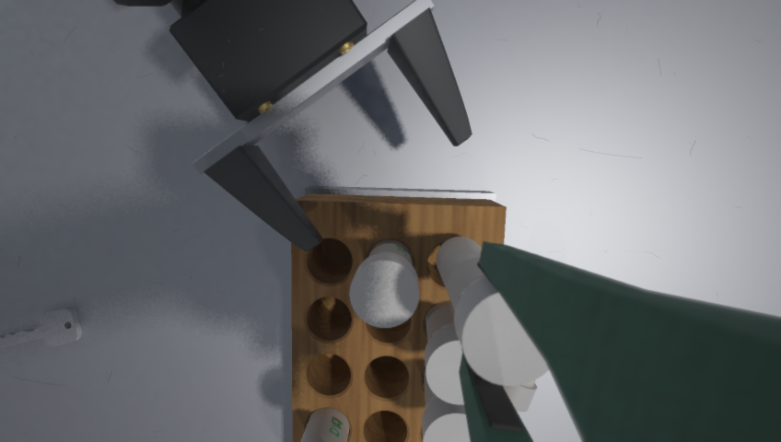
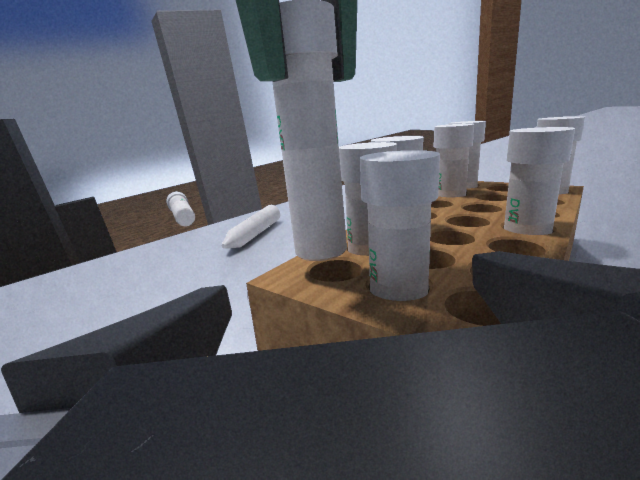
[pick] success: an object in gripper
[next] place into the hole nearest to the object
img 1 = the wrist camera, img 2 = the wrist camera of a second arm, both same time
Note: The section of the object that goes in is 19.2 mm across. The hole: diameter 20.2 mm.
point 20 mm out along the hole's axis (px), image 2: (332, 218)
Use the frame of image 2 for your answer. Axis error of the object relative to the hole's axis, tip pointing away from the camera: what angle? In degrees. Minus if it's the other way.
-1.7
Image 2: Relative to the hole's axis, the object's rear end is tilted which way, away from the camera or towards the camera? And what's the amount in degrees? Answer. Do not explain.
away, 1.7°
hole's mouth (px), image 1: (451, 265)
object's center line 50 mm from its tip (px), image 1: (486, 300)
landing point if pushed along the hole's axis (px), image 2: (322, 271)
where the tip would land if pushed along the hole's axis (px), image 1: (457, 254)
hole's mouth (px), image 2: (335, 268)
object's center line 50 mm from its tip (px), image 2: (305, 107)
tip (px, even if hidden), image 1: (459, 259)
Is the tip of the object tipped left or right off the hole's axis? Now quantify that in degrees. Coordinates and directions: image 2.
right, 1.5°
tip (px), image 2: (321, 252)
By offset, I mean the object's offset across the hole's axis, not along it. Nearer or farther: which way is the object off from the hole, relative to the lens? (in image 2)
Nearer
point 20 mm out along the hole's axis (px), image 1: (456, 278)
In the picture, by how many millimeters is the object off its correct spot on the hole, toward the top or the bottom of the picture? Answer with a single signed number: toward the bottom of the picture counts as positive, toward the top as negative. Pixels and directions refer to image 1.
-5 mm
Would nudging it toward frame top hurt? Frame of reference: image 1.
Yes
